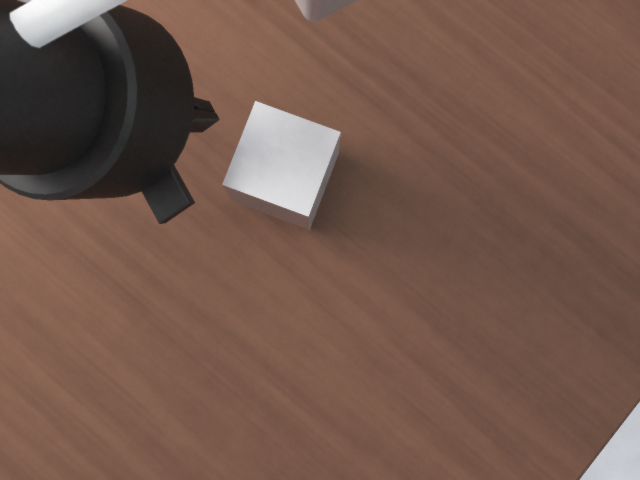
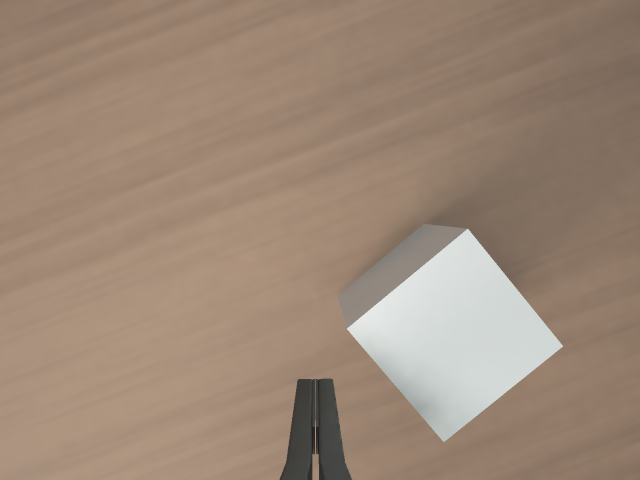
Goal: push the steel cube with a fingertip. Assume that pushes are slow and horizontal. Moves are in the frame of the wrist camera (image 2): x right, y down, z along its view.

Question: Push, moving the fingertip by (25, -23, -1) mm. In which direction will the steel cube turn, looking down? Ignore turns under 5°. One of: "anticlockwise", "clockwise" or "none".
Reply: clockwise
